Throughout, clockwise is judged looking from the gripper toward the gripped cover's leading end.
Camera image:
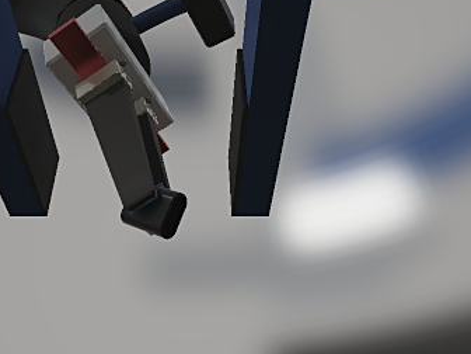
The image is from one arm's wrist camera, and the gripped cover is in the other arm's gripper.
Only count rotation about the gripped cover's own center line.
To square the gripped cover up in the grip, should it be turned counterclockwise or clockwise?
Counterclockwise
